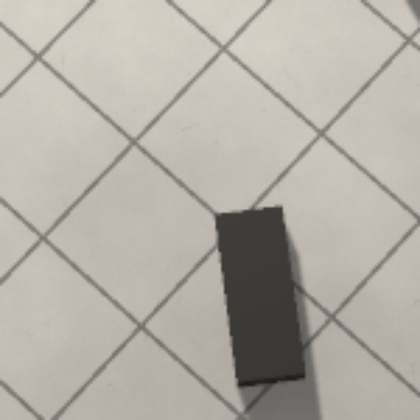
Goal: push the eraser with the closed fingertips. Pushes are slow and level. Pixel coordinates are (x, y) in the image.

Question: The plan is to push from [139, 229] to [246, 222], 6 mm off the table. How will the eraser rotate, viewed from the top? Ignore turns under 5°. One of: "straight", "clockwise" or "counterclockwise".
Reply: clockwise
